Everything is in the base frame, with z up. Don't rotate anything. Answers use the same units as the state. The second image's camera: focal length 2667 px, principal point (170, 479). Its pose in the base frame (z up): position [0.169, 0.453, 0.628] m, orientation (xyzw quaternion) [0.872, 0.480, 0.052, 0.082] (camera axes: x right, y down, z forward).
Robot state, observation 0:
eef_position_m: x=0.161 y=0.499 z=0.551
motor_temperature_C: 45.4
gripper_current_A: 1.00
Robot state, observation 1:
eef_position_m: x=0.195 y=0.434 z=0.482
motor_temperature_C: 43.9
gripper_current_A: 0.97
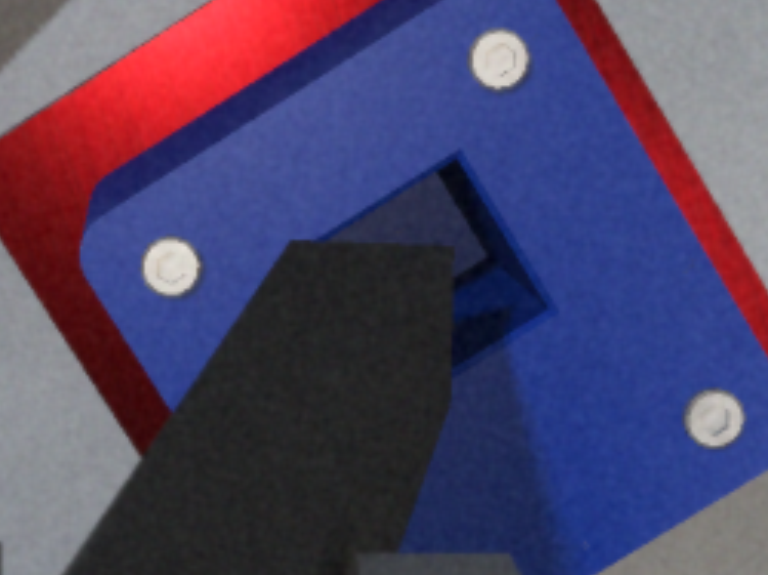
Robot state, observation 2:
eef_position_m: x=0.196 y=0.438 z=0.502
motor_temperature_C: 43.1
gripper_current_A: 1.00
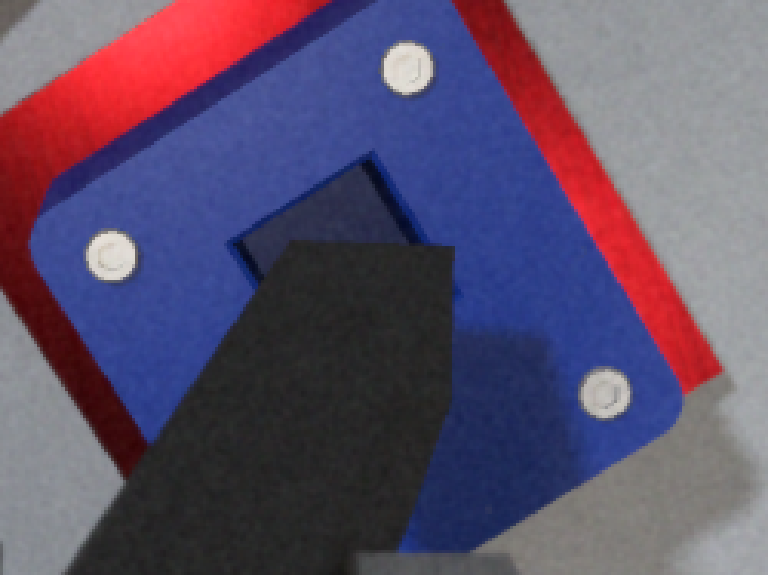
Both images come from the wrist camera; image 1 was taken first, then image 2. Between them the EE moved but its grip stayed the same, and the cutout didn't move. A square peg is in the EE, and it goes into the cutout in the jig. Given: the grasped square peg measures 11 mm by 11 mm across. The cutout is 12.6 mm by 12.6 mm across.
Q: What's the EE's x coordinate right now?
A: 0.196
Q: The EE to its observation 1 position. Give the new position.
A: x=0.195 y=0.434 z=0.482
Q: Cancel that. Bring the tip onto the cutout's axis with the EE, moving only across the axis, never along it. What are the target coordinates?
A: x=0.196 y=0.438 z=0.502
